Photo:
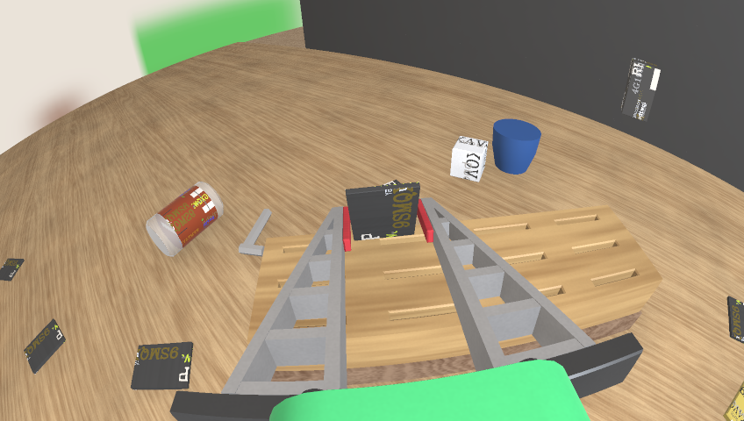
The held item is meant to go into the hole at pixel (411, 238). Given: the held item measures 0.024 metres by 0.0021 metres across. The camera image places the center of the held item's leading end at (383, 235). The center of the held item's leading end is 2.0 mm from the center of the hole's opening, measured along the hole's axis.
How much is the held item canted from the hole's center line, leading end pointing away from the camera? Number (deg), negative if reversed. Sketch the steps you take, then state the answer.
If it were straight, the held item would be seen about 47° from end-on
It's seen about 29° from end-on
Its tail end leans 47 - 29 = 18° closer to the camera, so its leading end points farther from the camera
=> 18
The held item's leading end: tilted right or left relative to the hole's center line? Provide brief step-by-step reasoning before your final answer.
Leading end at (383, 235)
30 mm back along its center line: (382, 191)
If it were straight, that would be at (381, 172)
The difference has a component of 2.5 px right
At about 3.0 px/mm, that's 2.5 / 3.0 = 0.8 mm
Its tail end leans asin(0.8 / 30) = 2° that way, so its leading end points left
=> left
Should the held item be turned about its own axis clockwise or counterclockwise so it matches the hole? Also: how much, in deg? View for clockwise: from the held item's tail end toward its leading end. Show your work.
Across its leading end, its midline runs from (353, 238) to (413, 232)
Matched to the hole, that would run from (353, 238) to (413, 232)
So it's rolled about 0°
=> 0°
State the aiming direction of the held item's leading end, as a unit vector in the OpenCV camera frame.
[0.04, 0.54, 0.84]
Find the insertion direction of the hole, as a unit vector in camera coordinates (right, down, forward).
[0.06, 0.77, 0.63]
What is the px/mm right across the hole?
2.5
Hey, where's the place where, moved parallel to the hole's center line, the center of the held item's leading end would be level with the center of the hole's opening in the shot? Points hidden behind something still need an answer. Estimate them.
(384, 239)
